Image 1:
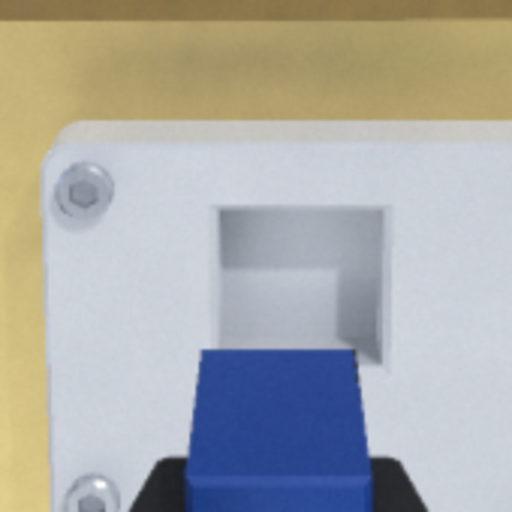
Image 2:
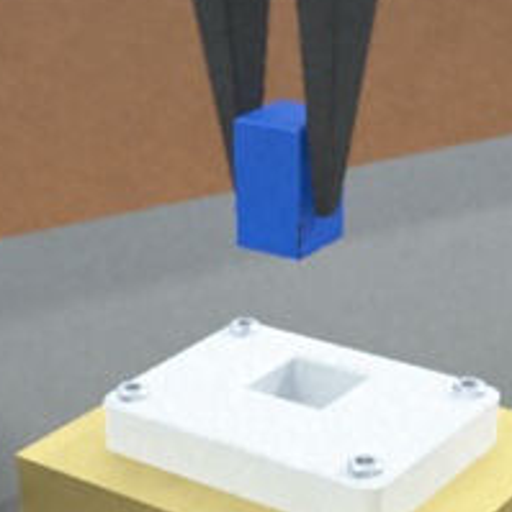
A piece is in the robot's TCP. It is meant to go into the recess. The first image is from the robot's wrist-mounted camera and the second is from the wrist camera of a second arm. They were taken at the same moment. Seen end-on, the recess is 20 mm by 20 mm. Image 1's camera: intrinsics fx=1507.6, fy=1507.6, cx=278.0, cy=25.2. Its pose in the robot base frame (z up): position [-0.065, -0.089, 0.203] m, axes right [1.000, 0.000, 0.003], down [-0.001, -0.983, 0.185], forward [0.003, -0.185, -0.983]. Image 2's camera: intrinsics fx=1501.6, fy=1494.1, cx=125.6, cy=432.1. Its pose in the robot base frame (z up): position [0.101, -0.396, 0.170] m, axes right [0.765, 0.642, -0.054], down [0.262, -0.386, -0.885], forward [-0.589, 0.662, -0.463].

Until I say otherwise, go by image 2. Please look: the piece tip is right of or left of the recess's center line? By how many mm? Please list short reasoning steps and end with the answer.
Leading end at (290, 243), recess at (306, 378)
Gap along the axis ≈ 30.8 mm
Pushed straight in, it lands at (290, 379)
Its miss has a component of 16.0 px left
Scale that way ≈ 4.71 px/mm
Offset = 16.0 / 4.71 = 3.4 mm
Answer: Left, 3.4 mm
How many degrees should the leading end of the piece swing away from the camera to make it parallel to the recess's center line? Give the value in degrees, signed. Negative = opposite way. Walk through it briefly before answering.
If it were straight, the piece would be seen about 69° from end-on
It's seen about 69° from end-on
Its back end leans 69 - 69 = 0°
Answer: 0
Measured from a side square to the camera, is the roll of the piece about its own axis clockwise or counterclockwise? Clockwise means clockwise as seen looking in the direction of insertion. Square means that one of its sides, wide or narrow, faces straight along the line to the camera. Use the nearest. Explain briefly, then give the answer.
Across its leading end, its midline runs from (261, 237) to (319, 250)
Square to the camera, that would run from (255, 244) to (325, 242)
So it's rolled about 35° clockwise
Answer: Clockwise
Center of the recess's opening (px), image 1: (300, 291)
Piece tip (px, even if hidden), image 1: (278, 419)
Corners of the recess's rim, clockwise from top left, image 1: (217, 212), (384, 212), (382, 369), (218, 369)
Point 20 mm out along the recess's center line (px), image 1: (303, 358)
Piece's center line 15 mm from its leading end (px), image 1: (278, 492)
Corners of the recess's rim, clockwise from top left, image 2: (240, 384), (294, 351), (371, 373), (319, 408)
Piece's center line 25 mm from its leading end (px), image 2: (288, 124)
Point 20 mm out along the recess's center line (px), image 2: (306, 292)
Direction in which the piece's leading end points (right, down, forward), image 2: [0.06, 0.88, 0.47]
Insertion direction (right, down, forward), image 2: [0.05, 0.88, 0.46]
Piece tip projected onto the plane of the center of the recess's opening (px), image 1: (277, 306)
